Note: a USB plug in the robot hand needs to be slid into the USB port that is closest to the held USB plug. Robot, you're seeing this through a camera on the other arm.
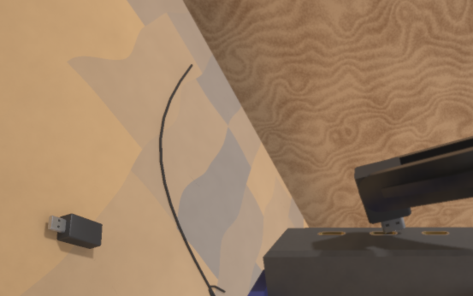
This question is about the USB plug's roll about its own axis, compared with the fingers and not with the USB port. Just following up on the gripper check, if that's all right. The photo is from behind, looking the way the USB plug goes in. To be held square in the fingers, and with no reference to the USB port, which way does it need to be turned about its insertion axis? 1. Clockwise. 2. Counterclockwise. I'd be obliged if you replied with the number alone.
1

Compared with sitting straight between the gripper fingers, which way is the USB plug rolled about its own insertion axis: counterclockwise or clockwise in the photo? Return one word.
counterclockwise

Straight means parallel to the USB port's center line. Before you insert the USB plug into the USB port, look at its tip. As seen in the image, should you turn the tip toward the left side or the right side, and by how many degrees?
The left side, 13 degrees

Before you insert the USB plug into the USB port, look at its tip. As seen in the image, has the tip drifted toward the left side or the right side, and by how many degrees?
The right side, 13 degrees

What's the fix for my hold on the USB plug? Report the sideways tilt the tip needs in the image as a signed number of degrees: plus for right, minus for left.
-13°

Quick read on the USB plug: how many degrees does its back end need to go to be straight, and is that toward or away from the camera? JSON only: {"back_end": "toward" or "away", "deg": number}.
{"back_end": "away", "deg": 19}

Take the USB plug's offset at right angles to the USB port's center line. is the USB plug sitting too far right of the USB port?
yes
